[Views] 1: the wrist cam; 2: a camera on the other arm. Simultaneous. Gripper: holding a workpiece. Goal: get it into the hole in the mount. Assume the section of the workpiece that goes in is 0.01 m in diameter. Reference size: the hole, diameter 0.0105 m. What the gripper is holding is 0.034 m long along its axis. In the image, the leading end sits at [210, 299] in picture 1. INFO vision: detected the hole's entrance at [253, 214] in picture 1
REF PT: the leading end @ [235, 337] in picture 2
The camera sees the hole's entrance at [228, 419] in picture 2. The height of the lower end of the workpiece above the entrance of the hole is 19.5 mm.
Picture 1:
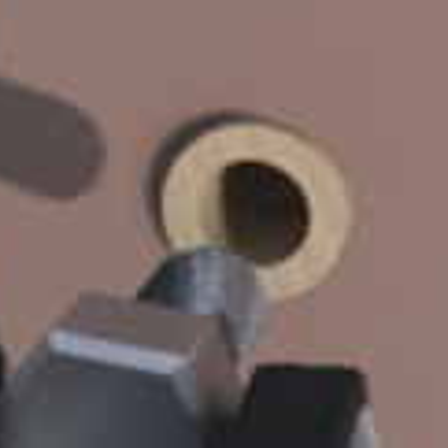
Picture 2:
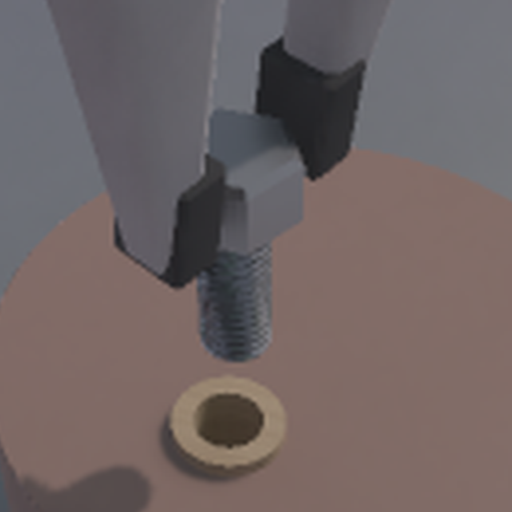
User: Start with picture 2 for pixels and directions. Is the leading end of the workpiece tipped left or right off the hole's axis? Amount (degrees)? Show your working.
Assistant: Leading end at [235, 337]
30 mm back along its center line: [231, 171]
If it were straight, that would be at [232, 170]
The difference has a component of 1.5 px left
At about 8.3 px/mm, that's 1.5 / 8.3 = 0.2 mm
Its rear end leans asin(0.2 / 30) = 0° that way
Final answer: 0°
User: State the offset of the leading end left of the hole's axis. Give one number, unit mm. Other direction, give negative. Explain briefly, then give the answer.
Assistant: Leading end at [235, 337], hole at [228, 419]
Gap along the axis ≈ 19.5 mm
Pushed straight in, it lands at [237, 426]
Its miss has a component of 9.3 px right
Scale that way ≈ 6.81 px/mm
Offset = 9.3 / 6.81 = 1.4 mm
Final answer: -1.4
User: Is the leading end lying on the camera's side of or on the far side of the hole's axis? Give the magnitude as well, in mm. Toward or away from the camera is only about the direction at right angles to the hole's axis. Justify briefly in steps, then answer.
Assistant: Picture 2: leading end at [235, 337], hole at [228, 419]
Picture 1: leading end at [210, 299], hole at [253, 214]
Let g be the gap along the axis, d the offset away from picture 2's camera, and s the offset to the right in picture 2
s ≈ 1.4 mm
In picture 2 it looks 11.2 mm out along the axis: 0.63 g + 0.78 d = 11.2
In picture 1 it looks 7.9 mm out along the axis: 0.33 g - 0.91 d + 0.25 s = 7.9
Solving: g = 19.4 mm, d = -1.3 mm
Final answer: Camera's side, 1.3 mm
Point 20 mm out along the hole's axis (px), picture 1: [208, 279]
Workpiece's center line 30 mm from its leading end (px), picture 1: [117, 433]
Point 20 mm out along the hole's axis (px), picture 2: [225, 328]
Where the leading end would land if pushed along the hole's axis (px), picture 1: [253, 233]
